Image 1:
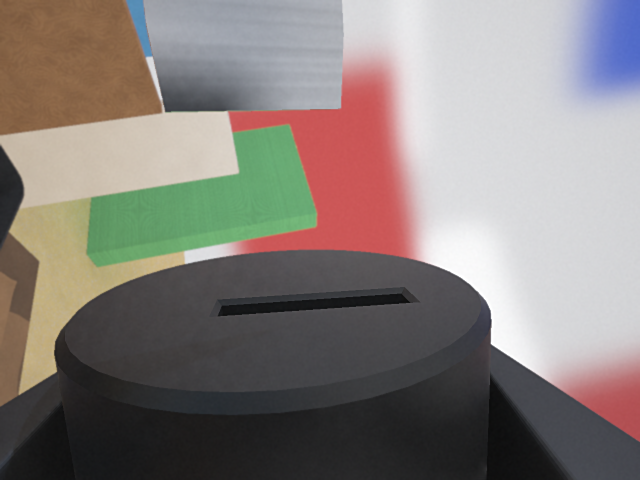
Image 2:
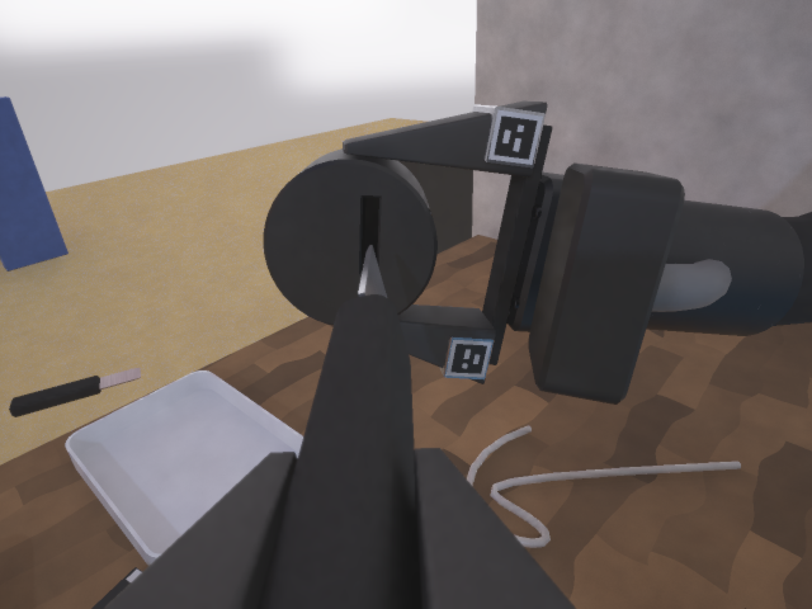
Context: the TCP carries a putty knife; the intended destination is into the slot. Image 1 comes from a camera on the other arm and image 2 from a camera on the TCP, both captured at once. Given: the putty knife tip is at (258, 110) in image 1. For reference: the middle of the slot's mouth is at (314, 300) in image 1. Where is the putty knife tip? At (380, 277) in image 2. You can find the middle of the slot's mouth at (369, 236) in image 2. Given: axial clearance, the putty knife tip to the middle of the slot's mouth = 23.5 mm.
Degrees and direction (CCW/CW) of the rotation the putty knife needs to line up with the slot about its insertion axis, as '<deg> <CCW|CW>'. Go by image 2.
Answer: 17 CW
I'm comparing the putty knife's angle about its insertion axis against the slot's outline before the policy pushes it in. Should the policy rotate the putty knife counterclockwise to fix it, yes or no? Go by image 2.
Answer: No.
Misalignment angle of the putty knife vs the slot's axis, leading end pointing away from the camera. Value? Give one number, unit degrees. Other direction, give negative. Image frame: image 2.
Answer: -1
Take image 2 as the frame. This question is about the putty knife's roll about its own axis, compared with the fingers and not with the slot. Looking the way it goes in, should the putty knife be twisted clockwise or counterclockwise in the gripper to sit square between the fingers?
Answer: It should be twisted clockwise in the gripper.
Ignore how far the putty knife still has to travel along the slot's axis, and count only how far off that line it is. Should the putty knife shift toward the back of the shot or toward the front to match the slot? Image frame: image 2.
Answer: Toward the front
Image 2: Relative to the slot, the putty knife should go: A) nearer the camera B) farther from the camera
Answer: A
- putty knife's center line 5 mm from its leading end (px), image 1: (254, 62)
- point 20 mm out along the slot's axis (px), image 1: (306, 143)
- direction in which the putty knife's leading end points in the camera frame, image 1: [0.07, 0.98, 0.17]
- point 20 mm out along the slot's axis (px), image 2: (366, 254)
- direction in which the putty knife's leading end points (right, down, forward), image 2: [0.01, -0.39, 0.92]
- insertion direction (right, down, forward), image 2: [0.00, -0.37, 0.93]
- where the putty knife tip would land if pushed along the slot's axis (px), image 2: (382, 253)
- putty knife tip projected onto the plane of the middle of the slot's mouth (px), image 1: (272, 315)
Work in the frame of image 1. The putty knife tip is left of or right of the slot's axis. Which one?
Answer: left
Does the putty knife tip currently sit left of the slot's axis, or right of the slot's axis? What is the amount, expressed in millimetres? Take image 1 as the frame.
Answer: 5.3 mm left
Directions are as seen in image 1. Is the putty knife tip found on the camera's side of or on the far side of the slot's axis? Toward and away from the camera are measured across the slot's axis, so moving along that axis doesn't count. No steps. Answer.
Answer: camera's side
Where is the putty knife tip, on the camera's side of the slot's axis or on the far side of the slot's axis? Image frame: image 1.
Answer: camera's side
